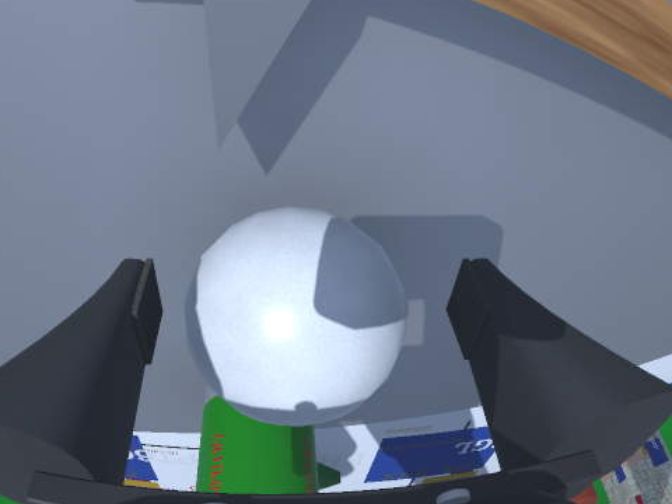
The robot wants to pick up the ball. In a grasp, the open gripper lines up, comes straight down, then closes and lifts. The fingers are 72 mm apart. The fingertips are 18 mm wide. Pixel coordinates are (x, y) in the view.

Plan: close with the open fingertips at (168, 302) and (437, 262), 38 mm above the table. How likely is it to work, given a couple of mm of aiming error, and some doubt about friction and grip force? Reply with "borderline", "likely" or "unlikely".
likely
